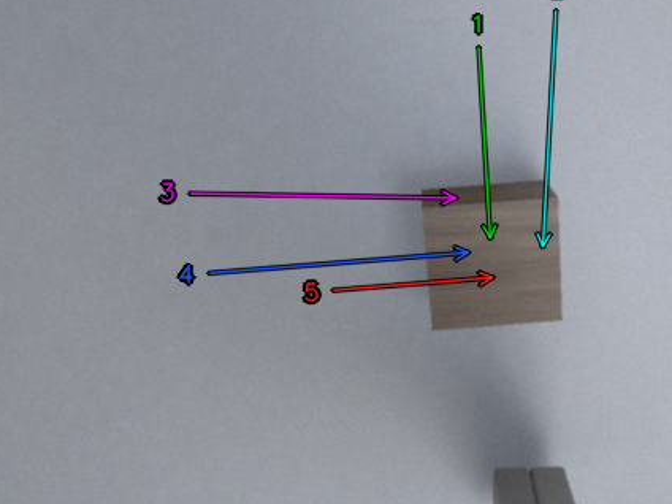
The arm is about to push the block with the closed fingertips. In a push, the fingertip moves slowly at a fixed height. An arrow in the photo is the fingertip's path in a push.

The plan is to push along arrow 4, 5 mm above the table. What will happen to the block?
It slides along with almost no turn.
